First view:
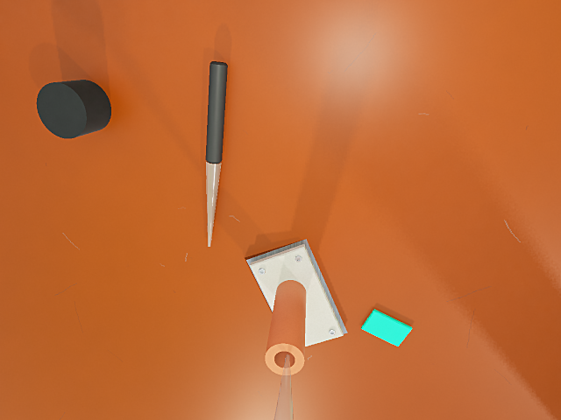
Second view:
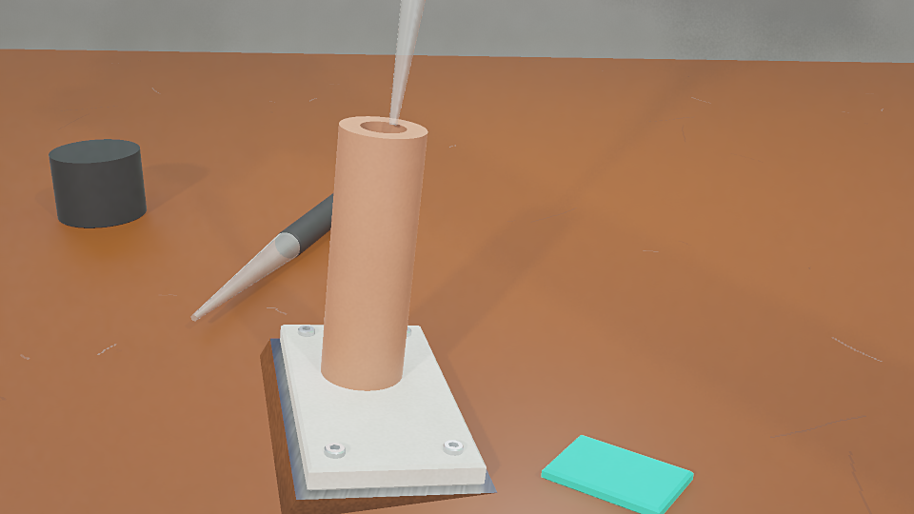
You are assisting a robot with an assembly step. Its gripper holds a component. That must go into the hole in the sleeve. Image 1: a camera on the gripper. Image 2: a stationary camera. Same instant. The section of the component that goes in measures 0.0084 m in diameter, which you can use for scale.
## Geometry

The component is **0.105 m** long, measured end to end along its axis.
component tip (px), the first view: (287, 356)
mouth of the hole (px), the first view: (284, 359)
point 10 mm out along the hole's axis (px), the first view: (283, 376)
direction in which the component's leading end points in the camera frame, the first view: [0.06, -0.15, 0.99]
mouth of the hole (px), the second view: (383, 127)
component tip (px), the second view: (393, 124)
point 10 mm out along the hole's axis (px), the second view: (387, 78)
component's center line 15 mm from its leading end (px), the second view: (404, 51)
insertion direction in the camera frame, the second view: [-0.11, 0.93, 0.34]
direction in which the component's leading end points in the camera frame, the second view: [-0.17, 0.97, 0.16]
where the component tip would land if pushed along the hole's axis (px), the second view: (393, 125)
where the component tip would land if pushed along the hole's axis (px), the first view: (287, 355)

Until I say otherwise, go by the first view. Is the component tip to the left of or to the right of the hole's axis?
right

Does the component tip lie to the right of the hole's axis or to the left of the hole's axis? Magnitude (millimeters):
1 mm right

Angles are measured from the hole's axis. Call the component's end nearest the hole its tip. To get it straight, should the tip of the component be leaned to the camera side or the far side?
Lean it 11° to the camera side.

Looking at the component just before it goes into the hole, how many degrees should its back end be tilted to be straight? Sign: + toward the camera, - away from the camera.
-11°

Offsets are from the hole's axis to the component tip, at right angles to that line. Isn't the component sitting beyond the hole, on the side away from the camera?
No

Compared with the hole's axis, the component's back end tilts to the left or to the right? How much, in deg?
1° right

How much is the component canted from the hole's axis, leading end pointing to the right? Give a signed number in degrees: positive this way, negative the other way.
-1

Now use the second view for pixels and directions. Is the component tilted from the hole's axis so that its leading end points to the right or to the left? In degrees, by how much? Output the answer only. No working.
4° left

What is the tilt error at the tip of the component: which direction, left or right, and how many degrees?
Left, 4°

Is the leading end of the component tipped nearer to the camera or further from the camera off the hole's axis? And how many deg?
10° nearer

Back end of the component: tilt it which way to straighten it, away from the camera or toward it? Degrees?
Toward the camera, 10°
